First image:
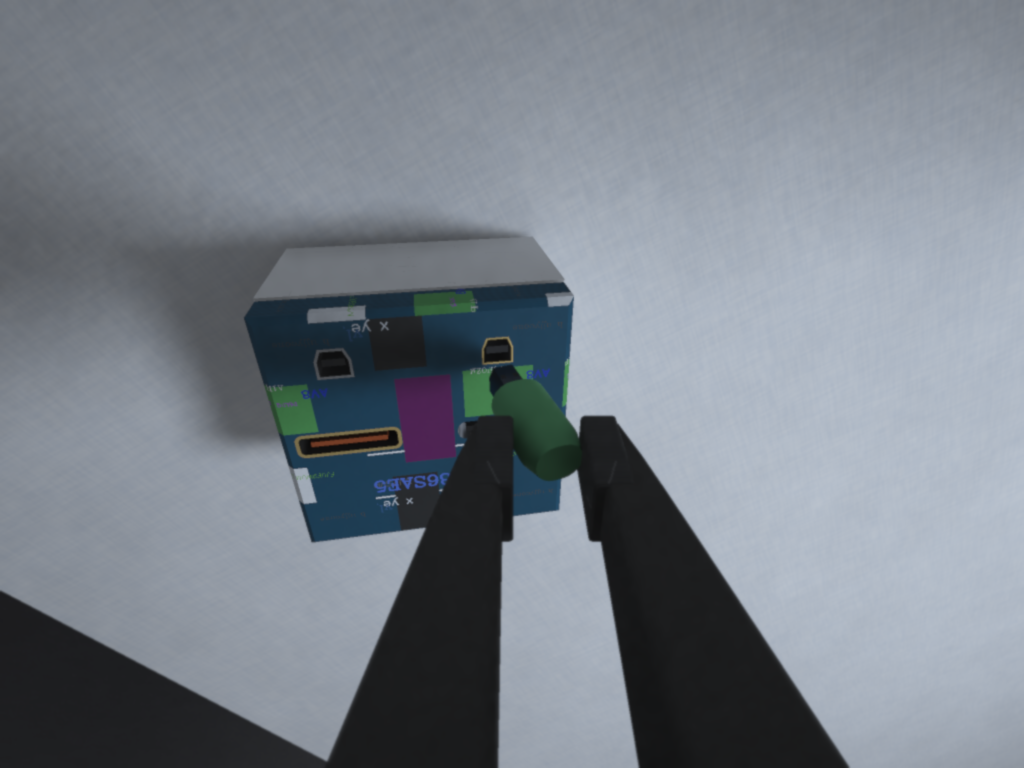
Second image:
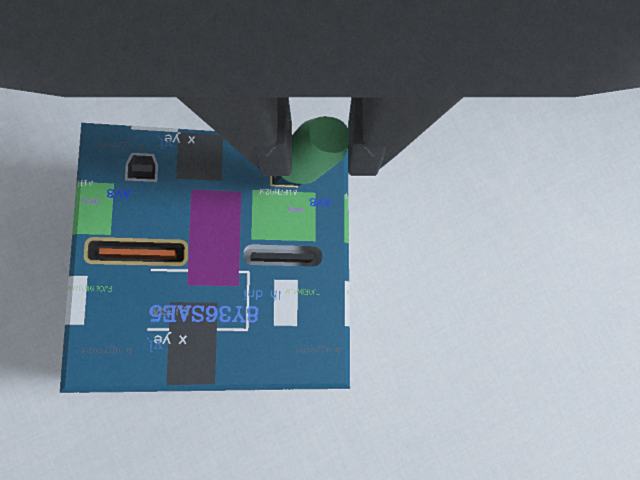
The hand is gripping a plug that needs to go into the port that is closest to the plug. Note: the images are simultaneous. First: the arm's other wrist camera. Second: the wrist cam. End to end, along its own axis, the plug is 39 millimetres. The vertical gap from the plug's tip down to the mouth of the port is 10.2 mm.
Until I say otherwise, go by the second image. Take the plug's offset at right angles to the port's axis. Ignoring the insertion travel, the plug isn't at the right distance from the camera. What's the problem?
It's too close to the camera.

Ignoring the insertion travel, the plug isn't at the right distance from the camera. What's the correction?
Move it farther from the camera.

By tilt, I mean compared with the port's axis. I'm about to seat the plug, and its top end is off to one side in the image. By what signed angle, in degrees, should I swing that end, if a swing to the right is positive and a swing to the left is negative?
-10°
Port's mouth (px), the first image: (497, 350)
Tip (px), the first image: (502, 376)
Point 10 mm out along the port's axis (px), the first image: (503, 367)
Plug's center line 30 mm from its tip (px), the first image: (544, 440)
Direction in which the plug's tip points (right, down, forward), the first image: [-0.34, -0.50, 0.79]
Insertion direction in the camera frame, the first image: [-0.17, -0.52, 0.84]
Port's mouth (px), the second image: (284, 174)
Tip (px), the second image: (287, 174)
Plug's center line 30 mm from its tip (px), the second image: (318, 145)
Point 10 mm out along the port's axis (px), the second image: (287, 165)
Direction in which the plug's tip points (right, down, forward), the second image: [-0.34, 0.16, 0.93]
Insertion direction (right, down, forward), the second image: [-0.17, 0.17, 0.97]
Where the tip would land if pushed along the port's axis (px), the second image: (283, 182)
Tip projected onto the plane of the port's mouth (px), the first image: (497, 359)
